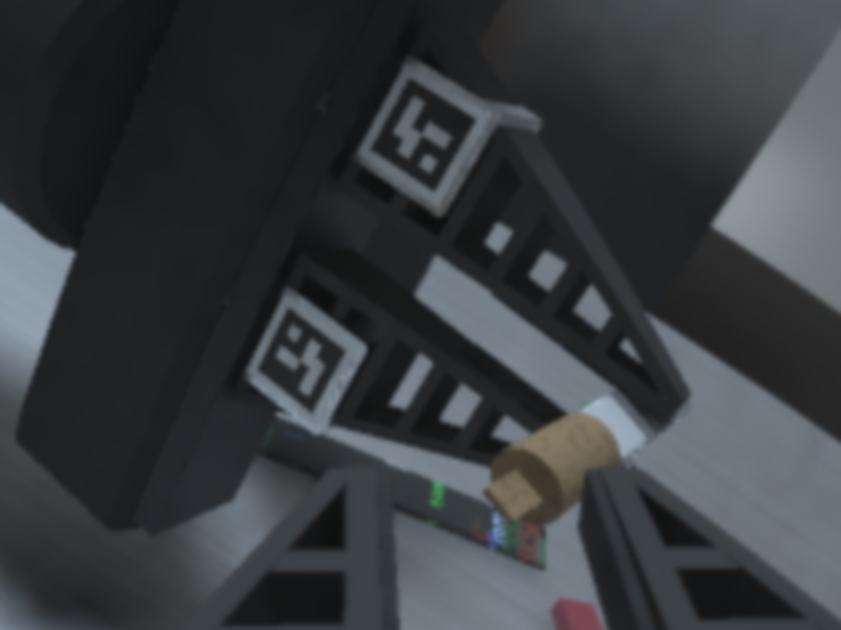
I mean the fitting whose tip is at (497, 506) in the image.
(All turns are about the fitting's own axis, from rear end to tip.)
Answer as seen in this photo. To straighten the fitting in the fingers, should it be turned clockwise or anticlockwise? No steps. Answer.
Anticlockwise
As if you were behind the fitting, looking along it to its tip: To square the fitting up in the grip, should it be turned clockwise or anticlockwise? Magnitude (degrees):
Clockwise, 12.1°
